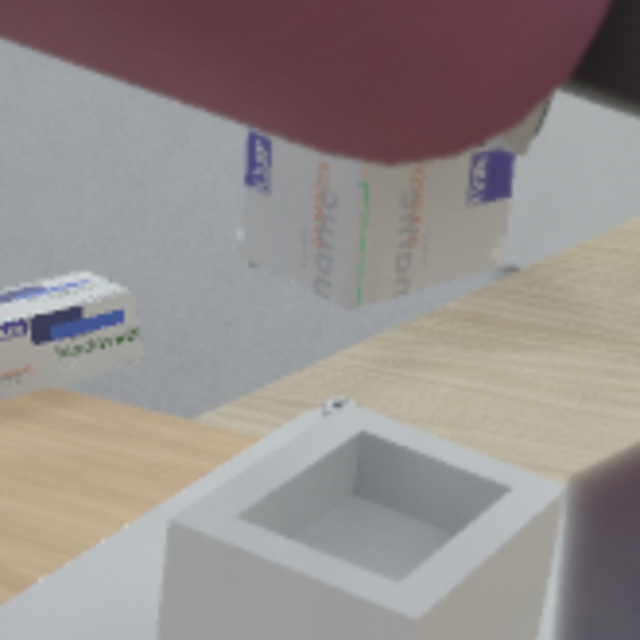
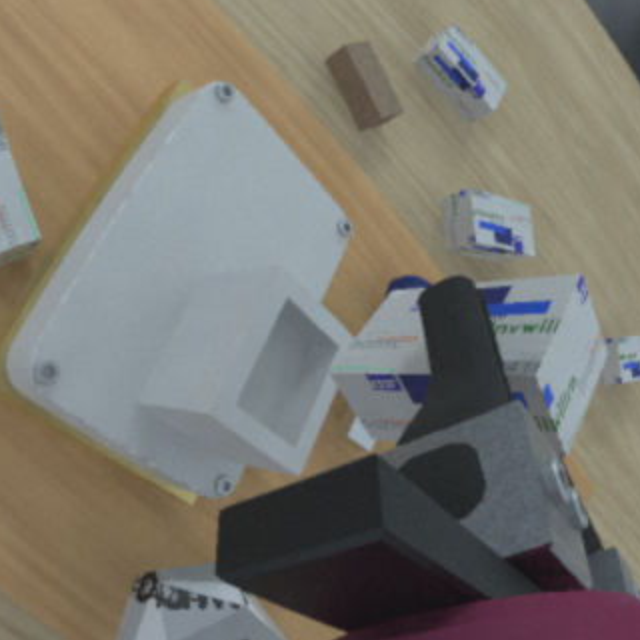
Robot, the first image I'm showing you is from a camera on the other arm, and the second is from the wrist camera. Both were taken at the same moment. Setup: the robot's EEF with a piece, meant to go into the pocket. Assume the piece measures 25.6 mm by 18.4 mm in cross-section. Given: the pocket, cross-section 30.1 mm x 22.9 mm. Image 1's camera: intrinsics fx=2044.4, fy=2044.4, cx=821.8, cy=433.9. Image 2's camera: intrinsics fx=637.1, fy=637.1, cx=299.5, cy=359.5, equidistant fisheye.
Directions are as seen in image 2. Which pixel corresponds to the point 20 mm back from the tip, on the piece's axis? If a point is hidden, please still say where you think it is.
(462, 363)
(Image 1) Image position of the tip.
(375, 262)
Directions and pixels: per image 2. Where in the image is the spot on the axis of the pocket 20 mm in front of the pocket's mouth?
(353, 377)
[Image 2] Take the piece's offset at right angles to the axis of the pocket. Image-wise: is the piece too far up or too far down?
Too far up
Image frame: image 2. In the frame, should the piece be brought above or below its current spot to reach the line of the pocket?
Below
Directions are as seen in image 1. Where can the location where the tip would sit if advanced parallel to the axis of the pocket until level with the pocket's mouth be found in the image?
(343, 484)
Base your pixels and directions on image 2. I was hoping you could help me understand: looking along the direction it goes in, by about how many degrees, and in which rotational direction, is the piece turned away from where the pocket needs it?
16° clockwise
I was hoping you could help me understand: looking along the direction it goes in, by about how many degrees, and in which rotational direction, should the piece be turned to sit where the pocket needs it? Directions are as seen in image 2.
16° counterclockwise
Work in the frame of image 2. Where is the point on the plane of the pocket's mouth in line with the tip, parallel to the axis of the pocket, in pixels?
(278, 359)
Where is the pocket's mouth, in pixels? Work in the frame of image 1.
(379, 502)
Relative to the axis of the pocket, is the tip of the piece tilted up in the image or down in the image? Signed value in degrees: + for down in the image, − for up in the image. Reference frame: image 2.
2
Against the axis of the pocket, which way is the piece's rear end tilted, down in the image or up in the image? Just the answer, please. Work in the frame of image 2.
Up
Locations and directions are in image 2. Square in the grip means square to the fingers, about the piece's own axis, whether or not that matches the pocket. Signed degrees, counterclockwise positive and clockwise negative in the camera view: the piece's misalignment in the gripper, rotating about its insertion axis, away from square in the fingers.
-16°
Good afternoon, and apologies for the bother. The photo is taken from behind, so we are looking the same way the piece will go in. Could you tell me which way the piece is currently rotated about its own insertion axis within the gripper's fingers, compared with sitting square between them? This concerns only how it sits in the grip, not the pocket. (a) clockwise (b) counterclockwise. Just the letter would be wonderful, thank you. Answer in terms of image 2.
a
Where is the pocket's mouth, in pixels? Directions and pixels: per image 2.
(291, 373)
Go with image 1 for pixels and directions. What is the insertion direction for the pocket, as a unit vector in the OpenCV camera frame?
[-0.23, 0.87, 0.43]
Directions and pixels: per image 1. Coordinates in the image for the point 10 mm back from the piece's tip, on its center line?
(381, 184)
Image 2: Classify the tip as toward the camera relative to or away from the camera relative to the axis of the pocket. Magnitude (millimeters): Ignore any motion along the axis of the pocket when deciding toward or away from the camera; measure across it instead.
Toward, 4.7 mm
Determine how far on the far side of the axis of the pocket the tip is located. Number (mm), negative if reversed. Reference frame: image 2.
-4.7
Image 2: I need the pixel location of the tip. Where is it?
(381, 363)
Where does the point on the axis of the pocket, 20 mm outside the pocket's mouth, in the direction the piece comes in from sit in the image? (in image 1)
(401, 362)
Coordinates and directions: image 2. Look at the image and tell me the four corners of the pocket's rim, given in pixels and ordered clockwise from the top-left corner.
(287, 296), (339, 346), (294, 448), (235, 404)
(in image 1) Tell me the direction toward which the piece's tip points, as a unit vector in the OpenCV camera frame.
[-0.17, 0.89, 0.42]
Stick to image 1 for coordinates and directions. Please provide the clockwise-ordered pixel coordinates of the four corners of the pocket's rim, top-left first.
(234, 516), (362, 429), (513, 488), (399, 583)
